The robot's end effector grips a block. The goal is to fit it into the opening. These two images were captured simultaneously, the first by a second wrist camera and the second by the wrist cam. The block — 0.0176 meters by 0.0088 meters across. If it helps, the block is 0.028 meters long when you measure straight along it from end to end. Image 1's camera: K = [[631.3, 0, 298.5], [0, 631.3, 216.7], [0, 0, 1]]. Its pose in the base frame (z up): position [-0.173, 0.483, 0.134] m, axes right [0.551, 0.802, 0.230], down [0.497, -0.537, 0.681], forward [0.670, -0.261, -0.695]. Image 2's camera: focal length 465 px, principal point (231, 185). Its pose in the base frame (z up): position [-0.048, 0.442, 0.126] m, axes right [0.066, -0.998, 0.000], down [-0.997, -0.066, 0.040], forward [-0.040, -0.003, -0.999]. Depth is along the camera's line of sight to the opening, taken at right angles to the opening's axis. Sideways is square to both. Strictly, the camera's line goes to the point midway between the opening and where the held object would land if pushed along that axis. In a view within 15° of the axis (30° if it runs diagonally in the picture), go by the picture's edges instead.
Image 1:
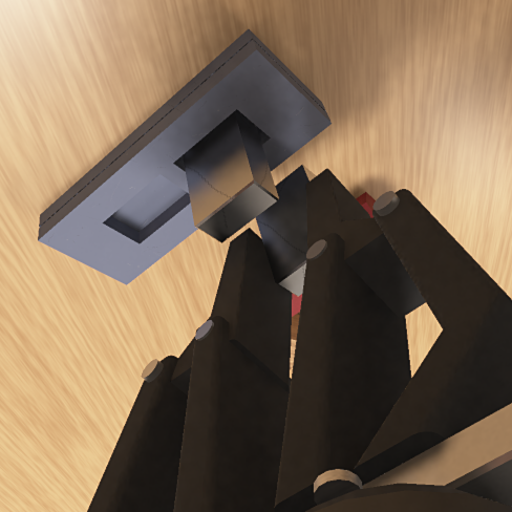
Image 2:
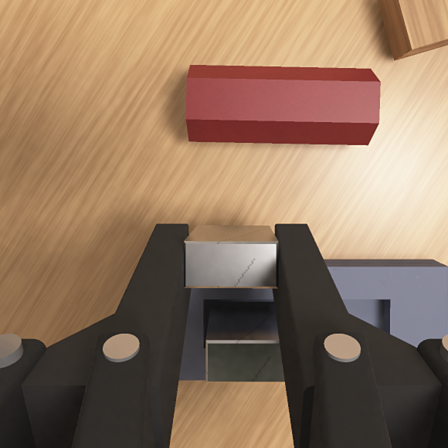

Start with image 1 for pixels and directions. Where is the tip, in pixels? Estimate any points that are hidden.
(286, 191)

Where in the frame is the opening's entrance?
(149, 210)

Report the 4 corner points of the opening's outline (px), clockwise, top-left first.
(102, 223), (160, 174), (196, 198), (139, 244)

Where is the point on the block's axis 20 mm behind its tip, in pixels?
(306, 245)

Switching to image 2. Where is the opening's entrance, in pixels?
(347, 323)

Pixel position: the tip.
(233, 242)

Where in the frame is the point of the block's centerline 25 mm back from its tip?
(231, 261)

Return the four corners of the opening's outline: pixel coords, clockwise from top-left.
(305, 299), (390, 299), (389, 348), (305, 348)

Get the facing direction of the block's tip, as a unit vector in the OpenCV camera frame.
[0.02, -0.02, 1.00]

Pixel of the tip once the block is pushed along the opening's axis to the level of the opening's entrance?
(233, 241)

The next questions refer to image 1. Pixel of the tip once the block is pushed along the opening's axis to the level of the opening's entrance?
(284, 185)

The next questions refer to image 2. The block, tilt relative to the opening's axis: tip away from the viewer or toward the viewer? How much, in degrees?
away, 1 degree

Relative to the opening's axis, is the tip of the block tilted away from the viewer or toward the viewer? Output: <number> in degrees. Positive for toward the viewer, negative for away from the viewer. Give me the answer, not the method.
-1

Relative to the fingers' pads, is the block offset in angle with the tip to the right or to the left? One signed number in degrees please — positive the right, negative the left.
1

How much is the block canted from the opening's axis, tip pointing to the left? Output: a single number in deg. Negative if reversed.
-1

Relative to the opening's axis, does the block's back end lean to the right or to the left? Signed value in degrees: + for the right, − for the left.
-1

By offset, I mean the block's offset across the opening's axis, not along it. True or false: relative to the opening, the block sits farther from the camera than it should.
False

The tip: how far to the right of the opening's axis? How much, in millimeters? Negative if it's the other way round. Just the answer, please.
-16

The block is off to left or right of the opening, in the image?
Left
